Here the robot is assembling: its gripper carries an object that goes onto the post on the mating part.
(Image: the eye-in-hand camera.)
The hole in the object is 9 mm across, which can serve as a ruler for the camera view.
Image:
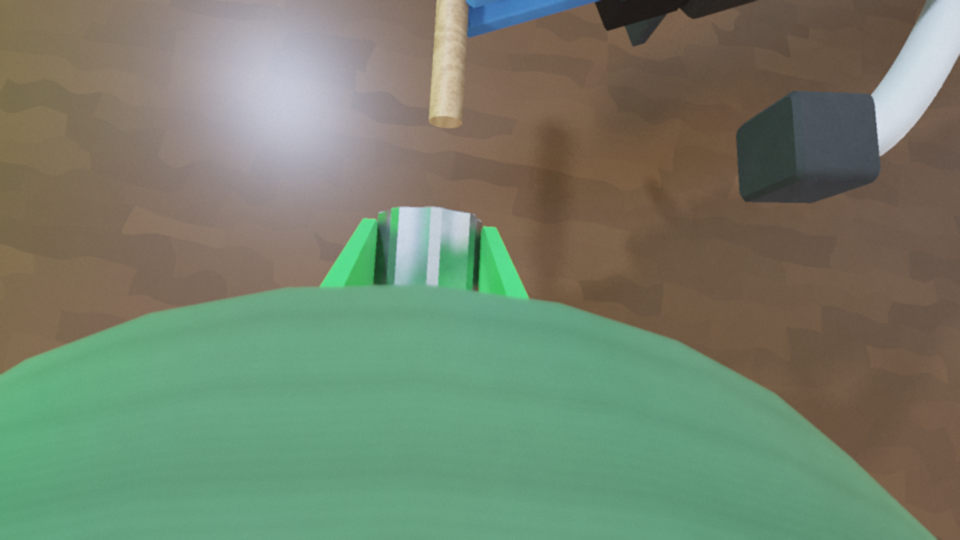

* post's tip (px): (445, 122)
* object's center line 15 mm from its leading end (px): (427, 275)
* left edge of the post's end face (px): (428, 120)
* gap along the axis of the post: 26 mm
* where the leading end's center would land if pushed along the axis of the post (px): (436, 121)
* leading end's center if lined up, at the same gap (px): (439, 218)
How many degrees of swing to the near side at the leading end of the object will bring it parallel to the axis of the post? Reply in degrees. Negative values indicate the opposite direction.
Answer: +0.1
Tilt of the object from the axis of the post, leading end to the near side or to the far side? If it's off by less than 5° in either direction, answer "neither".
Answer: neither
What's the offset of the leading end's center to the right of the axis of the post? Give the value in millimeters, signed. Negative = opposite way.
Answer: -2
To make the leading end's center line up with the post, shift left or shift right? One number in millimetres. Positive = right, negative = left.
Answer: +2
